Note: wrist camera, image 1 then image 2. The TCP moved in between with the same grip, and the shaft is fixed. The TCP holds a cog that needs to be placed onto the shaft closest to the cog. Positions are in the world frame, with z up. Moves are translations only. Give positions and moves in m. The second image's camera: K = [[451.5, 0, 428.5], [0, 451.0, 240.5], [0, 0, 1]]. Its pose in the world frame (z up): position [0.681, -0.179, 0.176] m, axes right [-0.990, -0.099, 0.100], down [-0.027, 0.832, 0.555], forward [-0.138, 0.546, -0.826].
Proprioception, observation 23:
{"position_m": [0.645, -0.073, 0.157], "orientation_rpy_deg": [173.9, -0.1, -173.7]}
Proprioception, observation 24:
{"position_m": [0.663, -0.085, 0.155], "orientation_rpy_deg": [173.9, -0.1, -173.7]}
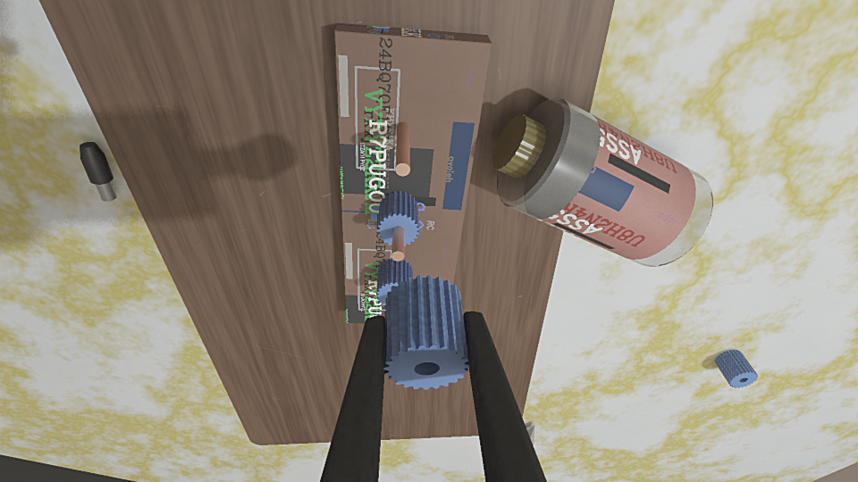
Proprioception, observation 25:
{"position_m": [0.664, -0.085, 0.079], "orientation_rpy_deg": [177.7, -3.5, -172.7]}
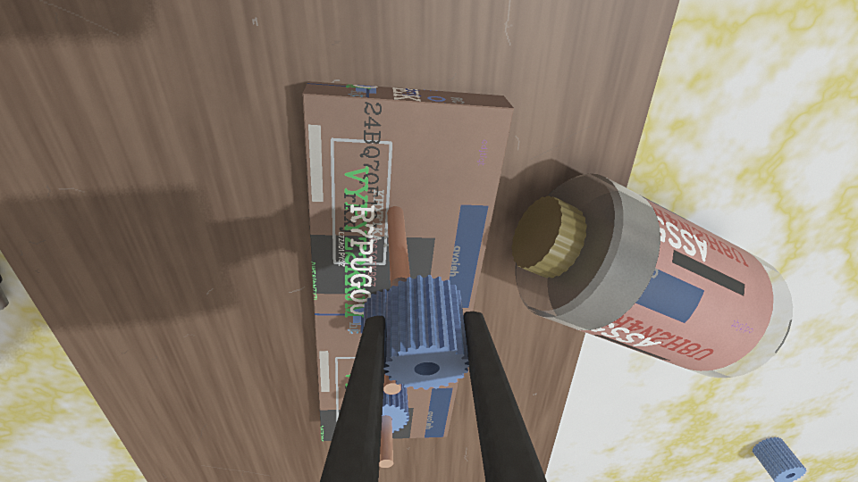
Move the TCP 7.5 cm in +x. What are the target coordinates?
[0.739, -0.085, 0.079]

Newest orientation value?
[177.7, -3.5, -172.7]
